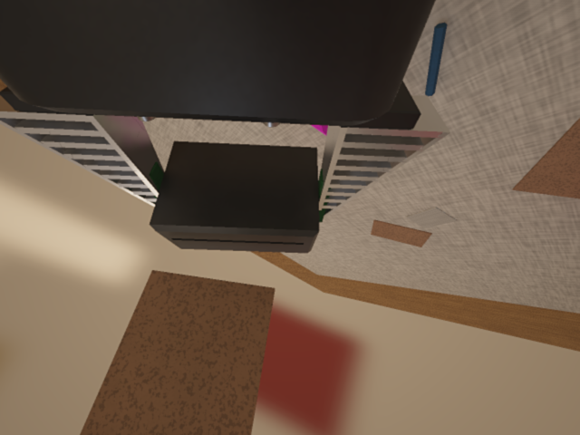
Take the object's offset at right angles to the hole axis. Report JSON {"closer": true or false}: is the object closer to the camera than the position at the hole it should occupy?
{"closer": false}
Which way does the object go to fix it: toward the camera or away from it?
Toward the camera, 14.7 mm.
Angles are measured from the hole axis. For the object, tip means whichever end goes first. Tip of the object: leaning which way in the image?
Right
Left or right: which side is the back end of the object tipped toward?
Left
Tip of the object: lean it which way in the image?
Left
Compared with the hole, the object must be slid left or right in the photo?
Right
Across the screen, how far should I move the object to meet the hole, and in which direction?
9.1 mm to the right
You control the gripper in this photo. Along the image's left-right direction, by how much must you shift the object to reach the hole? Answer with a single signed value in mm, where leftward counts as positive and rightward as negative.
-9.1 mm
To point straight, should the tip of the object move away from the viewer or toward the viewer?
toward
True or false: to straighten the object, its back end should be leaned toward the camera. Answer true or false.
false
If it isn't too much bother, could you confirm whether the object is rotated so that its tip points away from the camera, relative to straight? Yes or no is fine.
Yes
